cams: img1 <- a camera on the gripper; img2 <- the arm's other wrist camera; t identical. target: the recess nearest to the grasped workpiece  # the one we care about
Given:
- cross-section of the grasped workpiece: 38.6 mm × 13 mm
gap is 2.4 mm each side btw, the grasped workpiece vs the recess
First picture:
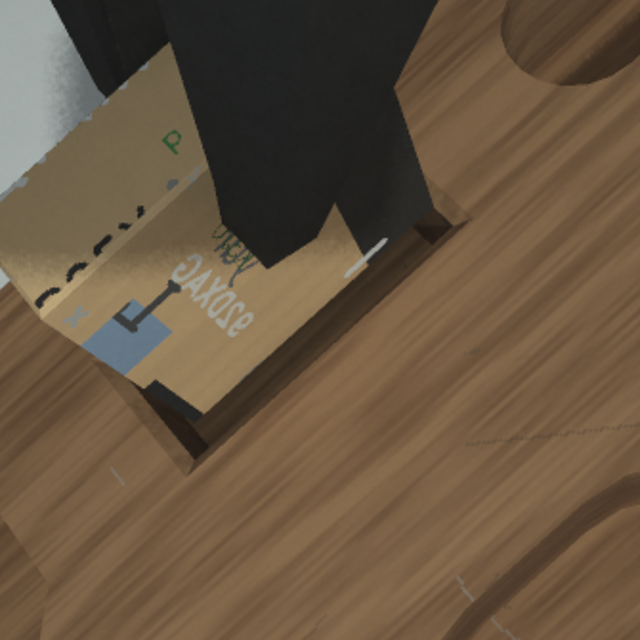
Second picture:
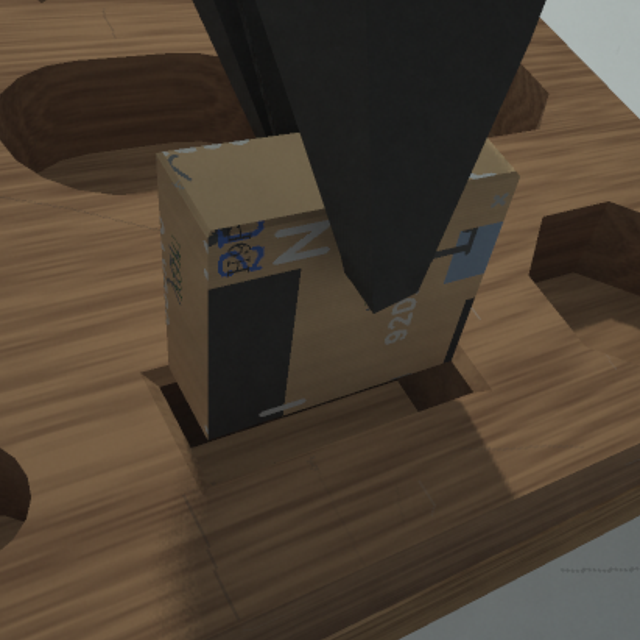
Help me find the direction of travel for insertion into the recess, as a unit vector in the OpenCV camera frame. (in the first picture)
[0.23, 0.25, 0.94]

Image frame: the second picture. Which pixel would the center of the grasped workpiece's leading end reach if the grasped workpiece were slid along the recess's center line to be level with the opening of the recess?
(316, 378)

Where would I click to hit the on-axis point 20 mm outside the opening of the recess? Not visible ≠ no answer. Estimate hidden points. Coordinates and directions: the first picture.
(217, 217)

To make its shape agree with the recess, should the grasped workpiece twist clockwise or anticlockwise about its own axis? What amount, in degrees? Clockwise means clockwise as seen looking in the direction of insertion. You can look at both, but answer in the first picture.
0°

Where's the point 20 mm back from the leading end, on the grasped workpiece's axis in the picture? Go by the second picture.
(335, 263)

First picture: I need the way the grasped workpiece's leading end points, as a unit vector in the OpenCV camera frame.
[0.23, 0.24, 0.94]

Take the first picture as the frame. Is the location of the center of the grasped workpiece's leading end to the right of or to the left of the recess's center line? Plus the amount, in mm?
right, 1.7 mm

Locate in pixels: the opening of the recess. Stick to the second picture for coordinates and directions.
(327, 382)

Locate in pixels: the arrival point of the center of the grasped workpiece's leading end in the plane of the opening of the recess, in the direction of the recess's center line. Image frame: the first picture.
(289, 290)

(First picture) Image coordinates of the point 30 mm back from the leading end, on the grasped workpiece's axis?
(184, 152)

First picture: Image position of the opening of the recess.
(276, 291)

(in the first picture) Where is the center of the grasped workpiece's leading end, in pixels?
(282, 281)

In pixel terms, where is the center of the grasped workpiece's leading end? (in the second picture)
(318, 365)

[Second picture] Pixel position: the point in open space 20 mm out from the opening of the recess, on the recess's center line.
(346, 285)

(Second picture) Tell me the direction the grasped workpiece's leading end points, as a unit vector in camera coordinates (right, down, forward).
[-0.25, 0.56, 0.79]

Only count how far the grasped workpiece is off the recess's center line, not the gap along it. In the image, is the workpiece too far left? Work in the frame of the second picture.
Yes

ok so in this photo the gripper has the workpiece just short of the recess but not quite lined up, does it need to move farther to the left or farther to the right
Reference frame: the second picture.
farther to the right
